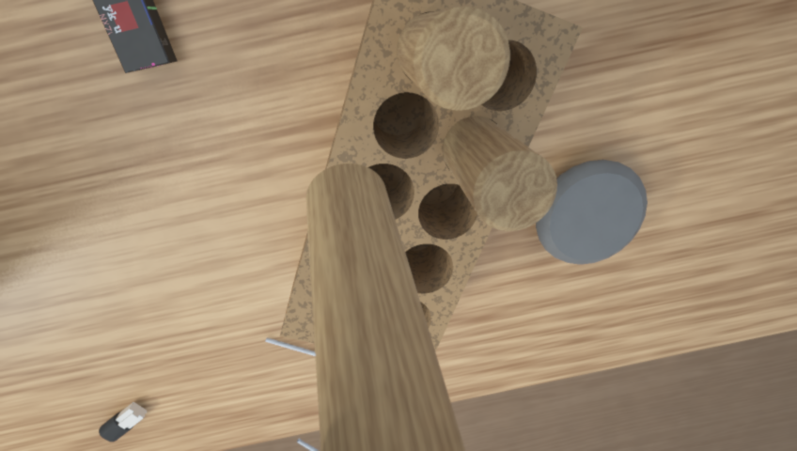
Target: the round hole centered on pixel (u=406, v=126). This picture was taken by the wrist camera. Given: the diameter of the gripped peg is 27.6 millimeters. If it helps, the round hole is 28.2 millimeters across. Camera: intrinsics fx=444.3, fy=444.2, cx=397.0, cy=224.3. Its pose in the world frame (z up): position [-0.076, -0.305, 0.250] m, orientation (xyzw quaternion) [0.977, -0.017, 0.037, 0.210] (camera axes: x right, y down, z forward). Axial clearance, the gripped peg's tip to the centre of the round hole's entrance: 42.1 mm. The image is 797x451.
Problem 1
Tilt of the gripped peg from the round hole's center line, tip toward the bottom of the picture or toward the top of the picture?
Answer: Up
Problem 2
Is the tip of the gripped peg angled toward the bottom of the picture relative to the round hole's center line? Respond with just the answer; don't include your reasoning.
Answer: No
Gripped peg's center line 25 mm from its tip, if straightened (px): (344, 223)
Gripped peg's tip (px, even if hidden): (346, 194)
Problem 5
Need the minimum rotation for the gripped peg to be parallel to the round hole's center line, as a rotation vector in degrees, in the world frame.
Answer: [-15, -6, 0]
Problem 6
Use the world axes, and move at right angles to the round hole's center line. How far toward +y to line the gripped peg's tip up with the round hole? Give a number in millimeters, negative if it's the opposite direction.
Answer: 14.2
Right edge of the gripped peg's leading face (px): (379, 191)
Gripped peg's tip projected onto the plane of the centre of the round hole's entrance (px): (348, 161)
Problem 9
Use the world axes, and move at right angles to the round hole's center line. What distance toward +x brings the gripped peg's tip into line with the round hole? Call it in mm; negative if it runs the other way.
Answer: 25.2
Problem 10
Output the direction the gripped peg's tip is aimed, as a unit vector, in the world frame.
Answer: [-0.11, 0.26, -0.96]
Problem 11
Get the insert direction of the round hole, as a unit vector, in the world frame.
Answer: [0.00, 0.00, -1.00]
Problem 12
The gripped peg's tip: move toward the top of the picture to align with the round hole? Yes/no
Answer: Yes
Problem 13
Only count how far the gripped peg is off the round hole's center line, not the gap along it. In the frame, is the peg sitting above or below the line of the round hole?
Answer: Below
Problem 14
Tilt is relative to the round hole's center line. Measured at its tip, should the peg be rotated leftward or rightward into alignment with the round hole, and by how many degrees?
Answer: Rightward, 6.6°
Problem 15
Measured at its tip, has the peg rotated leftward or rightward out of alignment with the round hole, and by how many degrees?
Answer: Leftward, 6.6°
